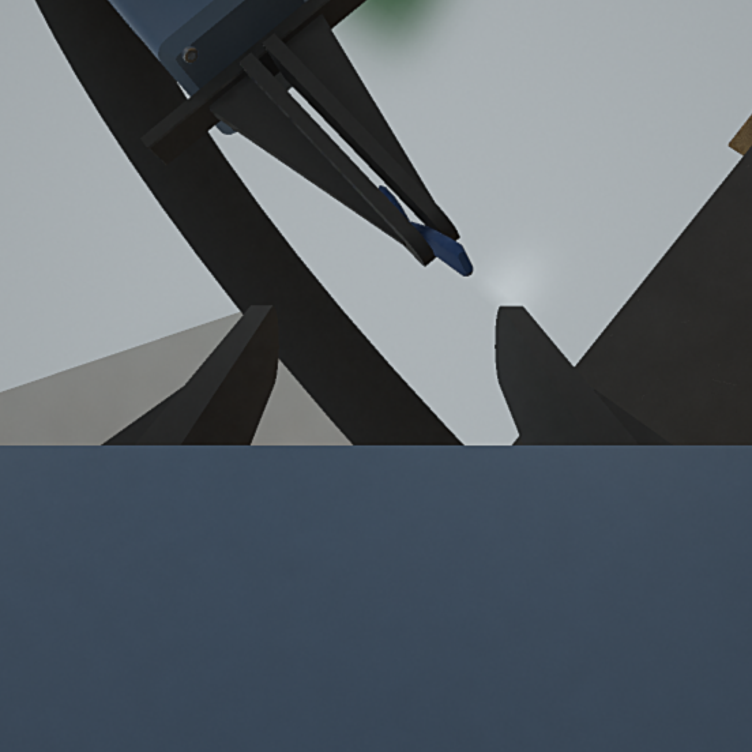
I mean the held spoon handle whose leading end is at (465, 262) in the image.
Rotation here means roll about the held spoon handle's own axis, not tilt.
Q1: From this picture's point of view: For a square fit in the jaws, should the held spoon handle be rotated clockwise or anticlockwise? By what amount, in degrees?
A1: Anticlockwise, 12°
